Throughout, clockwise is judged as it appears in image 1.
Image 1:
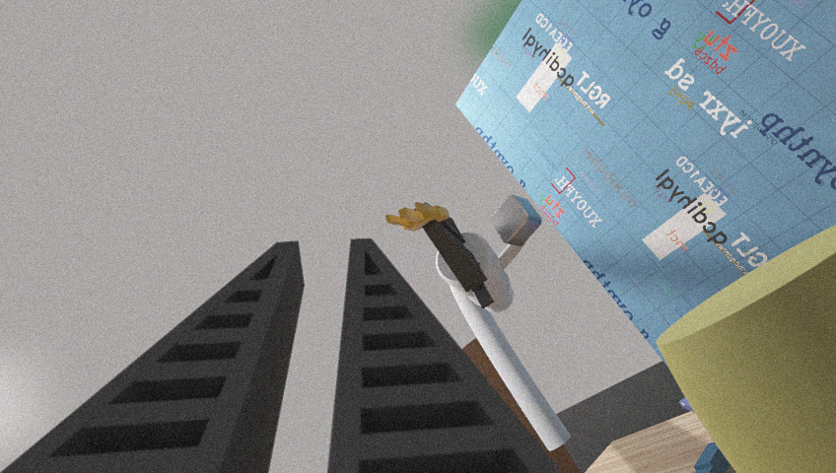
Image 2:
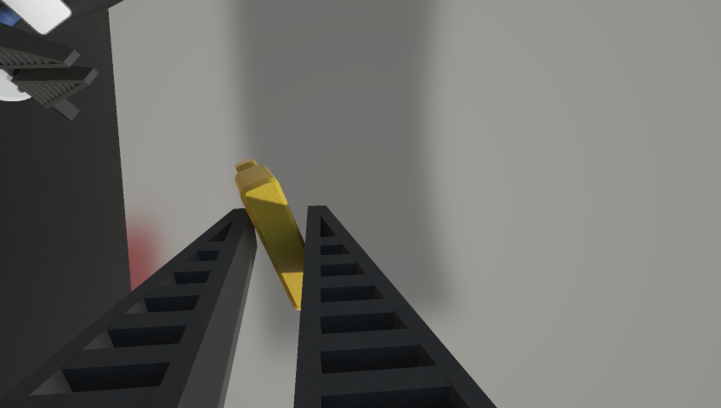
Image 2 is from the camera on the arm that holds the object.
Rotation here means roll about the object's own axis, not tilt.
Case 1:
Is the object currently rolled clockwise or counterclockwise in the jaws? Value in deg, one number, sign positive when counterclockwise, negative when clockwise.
-18
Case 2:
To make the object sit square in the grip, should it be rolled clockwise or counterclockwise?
counterclockwise
